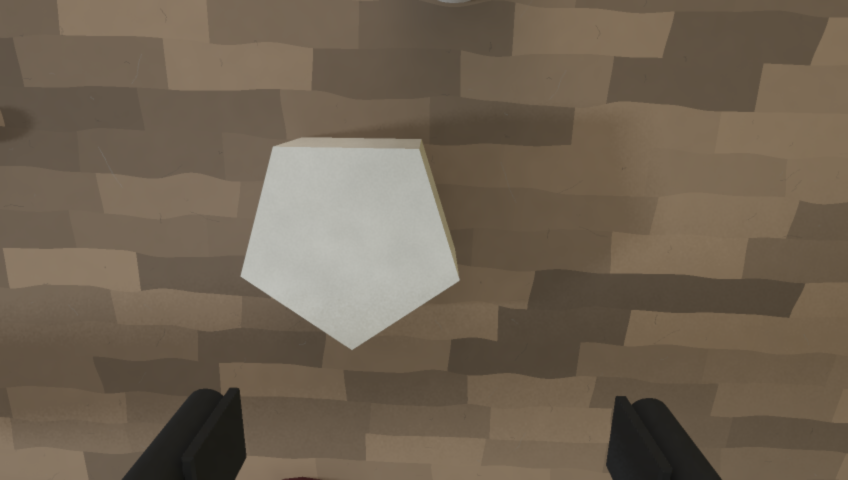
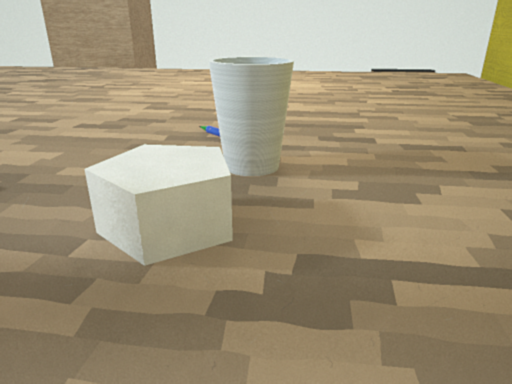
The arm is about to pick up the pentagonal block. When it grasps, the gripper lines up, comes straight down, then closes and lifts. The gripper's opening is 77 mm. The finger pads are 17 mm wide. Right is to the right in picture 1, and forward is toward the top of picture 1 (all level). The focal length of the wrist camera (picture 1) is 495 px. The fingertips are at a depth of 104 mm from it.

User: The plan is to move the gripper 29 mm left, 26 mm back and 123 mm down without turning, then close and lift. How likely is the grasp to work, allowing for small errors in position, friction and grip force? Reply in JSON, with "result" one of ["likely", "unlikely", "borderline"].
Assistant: {"result": "unlikely"}

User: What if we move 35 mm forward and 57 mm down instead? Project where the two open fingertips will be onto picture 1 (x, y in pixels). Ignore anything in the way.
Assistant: (300, 205) and (556, 209)

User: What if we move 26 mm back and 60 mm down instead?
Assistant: (315, 377) and (541, 382)

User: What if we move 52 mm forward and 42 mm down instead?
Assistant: (281, 152) and (575, 156)

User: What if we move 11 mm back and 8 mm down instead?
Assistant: (261, 440) and (593, 447)

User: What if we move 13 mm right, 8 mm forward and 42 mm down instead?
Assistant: (339, 307) and (608, 312)

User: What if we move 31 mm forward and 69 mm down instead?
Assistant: (311, 206) and (546, 210)

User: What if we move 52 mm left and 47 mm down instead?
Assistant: (130, 322) and (383, 327)
